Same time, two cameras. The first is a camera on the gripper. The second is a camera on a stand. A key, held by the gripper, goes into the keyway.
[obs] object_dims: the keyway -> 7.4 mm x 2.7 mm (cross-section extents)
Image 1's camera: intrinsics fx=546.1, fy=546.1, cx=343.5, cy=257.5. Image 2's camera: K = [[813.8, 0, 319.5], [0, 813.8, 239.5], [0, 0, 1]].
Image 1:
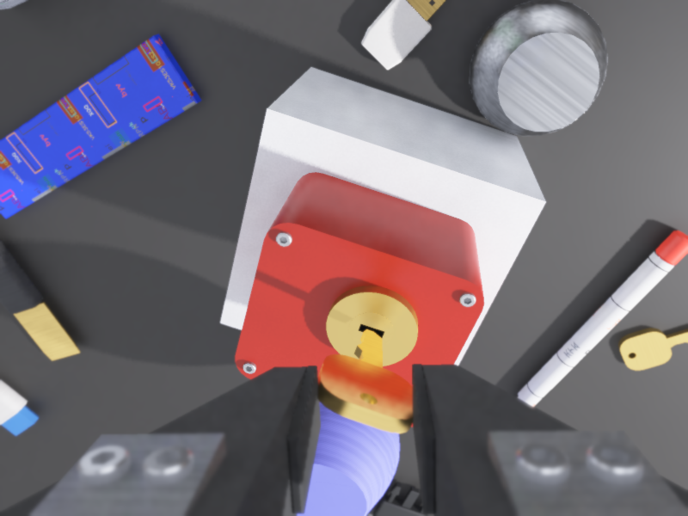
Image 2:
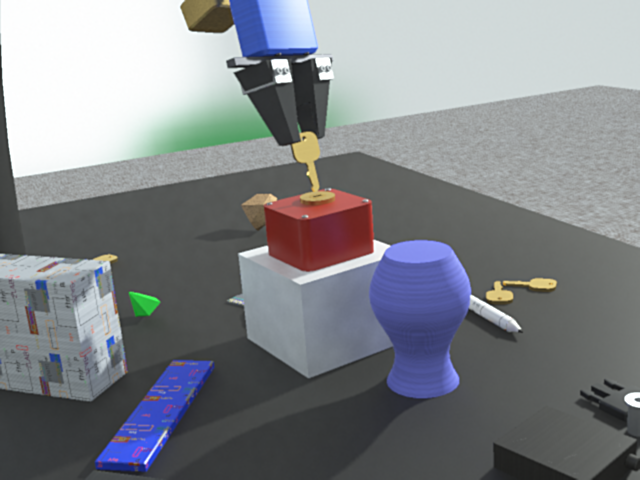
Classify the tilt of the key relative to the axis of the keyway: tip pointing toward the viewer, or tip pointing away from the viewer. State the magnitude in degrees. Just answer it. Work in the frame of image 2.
14° toward
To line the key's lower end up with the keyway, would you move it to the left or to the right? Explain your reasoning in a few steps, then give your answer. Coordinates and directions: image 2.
Tip at x=315, y=191, keyway at x=317, y=195
Gap along the axis ≈ 3.3 mm
Pushed straight in, it lands at x=315, y=195
Its miss has a component of 1.6 px to the left
Scale that way ≈ 1.31 px/mm
Offset = 1.6 / 1.31 = 1.2 mm
So: right
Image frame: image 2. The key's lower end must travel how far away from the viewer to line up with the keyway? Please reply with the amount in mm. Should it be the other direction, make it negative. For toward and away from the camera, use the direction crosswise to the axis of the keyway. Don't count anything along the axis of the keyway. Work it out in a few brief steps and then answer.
Image 2: tip at x=315, y=191, keyway at x=317, y=195
Image 1: tip at x=368, y=334, keyway at x=371, y=331
Let g be the gap along the axis, d the offset away from image 2's camera, and s the offset to the right in image 2
s ≈ -1.2 mm
In image 2 it looks 3.3 mm out along the axis: 0.97 g + 0.26 d = 3.3
In image 1 it looks 1.1 mm out along the axis: 0.6 g - 0.59 d + 0.54 s = 1.1
Solving: g = 3.3 mm, d = 0.4 mm
So: -0.4
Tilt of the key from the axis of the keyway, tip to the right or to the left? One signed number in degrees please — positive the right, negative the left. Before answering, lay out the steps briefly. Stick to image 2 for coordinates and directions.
Tip at x=315, y=191
30 mm back along its center line: x=306, y=153
If it were straight, that would be at x=312, y=153
The difference has a component of 6.1 px to the left
At about 1.32 px/mm, that's 6.1 / 1.32 = 4.6 mm
Its tail end leans asin(4.6 / 30) = 9° that way, so its tip points to the right
So: 9
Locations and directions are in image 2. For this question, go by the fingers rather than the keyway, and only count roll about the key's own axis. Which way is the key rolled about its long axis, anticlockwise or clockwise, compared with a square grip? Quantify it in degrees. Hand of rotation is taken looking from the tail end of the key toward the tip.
22° clockwise
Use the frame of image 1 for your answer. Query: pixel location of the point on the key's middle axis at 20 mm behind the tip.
x=367, y=363
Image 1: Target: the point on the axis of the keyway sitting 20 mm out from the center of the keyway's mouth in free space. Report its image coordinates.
x=363, y=377
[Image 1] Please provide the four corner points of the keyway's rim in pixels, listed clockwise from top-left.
x=360, y=323, x=384, y=331, x=381, y=338, x=358, y=330
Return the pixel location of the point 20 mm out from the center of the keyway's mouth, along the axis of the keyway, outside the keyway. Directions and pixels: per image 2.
x=315, y=170
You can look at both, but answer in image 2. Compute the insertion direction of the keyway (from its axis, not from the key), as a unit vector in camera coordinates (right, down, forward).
[0.07, 0.95, 0.31]
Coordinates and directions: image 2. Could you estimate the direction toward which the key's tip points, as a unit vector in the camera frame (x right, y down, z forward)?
[0.23, 0.97, 0.07]
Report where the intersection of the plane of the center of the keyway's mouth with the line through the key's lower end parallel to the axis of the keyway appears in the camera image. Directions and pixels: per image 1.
x=369, y=327
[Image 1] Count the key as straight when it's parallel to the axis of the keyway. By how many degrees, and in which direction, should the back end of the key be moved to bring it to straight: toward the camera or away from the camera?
16°, away from the camera
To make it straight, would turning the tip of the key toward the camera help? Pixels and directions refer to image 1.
Yes
